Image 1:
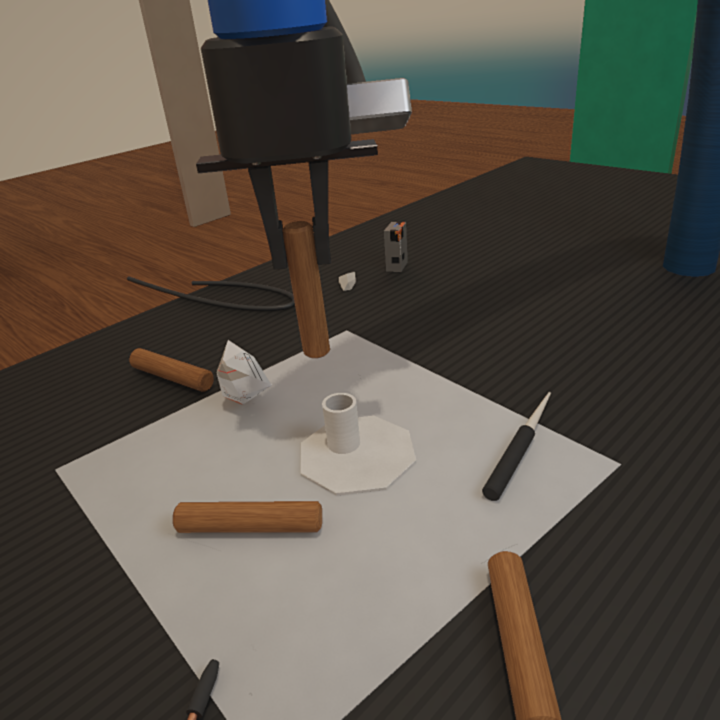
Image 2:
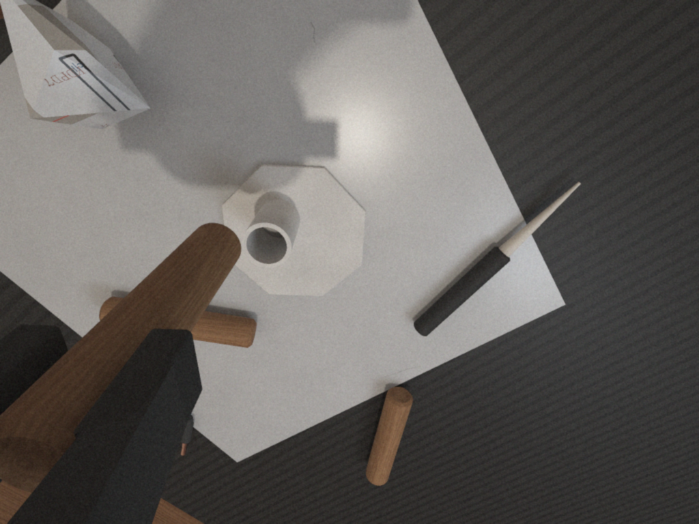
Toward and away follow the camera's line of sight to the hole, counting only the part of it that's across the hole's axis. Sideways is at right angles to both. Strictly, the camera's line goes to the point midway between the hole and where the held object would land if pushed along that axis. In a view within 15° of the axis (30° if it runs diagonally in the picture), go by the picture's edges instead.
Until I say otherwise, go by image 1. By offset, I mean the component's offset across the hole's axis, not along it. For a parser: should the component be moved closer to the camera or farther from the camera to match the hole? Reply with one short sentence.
It should be moved closer to the camera.

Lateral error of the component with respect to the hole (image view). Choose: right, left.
Left

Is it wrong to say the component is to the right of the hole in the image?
Yes
